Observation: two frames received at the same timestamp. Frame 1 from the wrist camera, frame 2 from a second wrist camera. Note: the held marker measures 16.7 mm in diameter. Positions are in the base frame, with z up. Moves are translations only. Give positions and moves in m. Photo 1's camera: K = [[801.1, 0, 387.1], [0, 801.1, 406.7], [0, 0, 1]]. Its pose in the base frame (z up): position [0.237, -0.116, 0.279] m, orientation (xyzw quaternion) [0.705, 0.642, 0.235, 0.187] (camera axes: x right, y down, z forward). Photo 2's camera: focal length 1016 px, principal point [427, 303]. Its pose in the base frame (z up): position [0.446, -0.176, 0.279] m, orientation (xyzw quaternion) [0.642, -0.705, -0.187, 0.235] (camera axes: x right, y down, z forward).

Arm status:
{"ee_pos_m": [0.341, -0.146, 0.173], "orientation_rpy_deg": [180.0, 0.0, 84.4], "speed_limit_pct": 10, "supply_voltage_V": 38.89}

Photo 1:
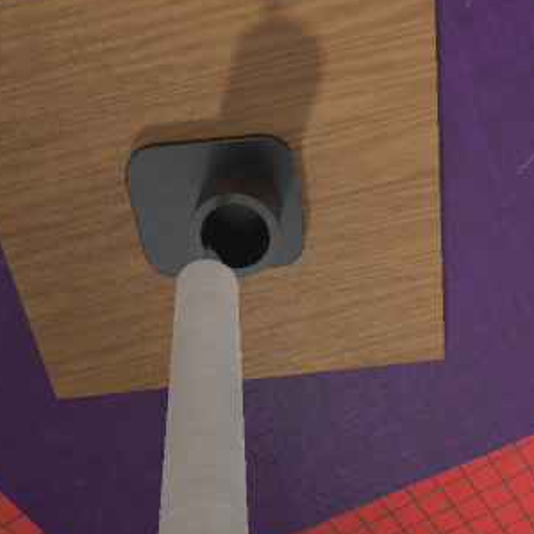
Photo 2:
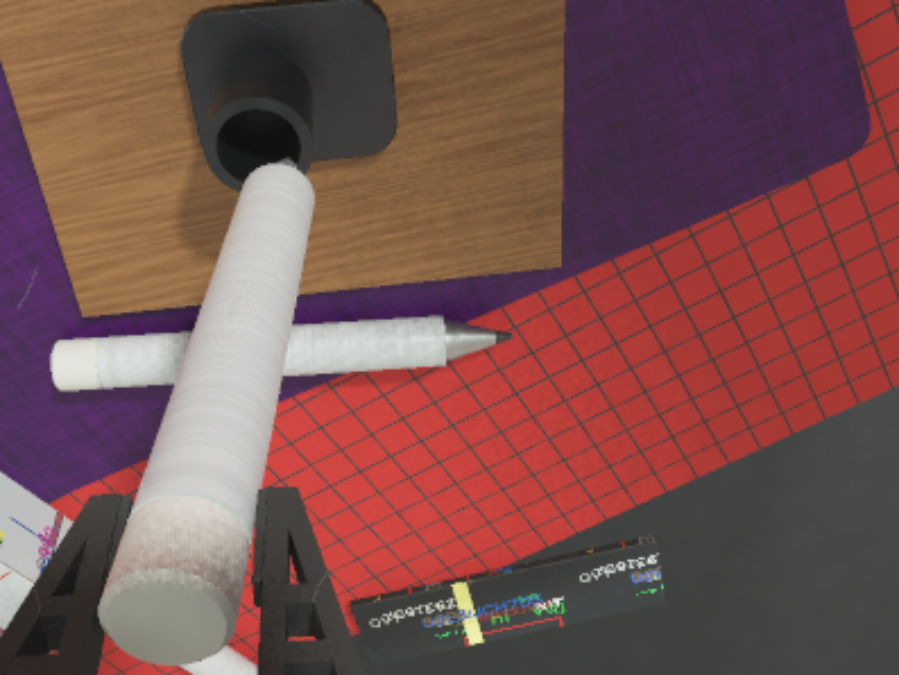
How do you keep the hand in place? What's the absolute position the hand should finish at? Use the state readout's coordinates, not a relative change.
[0.341, -0.146, 0.173]
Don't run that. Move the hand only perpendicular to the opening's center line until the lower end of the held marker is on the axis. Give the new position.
[0.341, -0.138, 0.173]
